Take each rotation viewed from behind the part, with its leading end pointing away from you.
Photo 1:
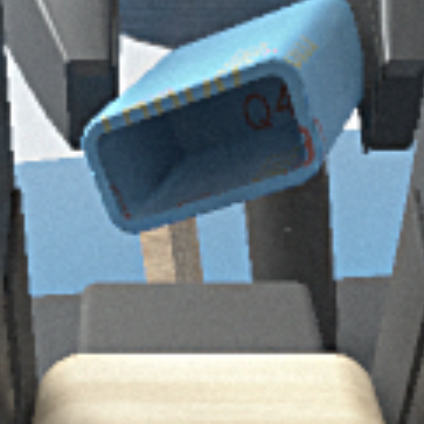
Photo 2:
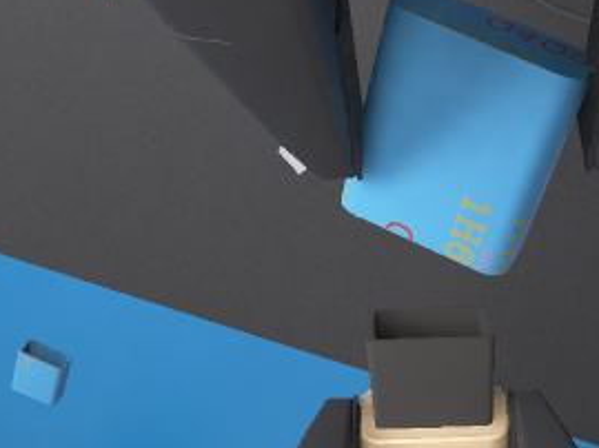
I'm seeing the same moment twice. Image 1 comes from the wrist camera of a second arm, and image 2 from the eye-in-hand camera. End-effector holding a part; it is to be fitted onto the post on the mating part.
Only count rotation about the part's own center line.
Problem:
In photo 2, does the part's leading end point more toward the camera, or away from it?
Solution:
away
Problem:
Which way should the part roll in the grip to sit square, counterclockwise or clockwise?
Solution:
counterclockwise
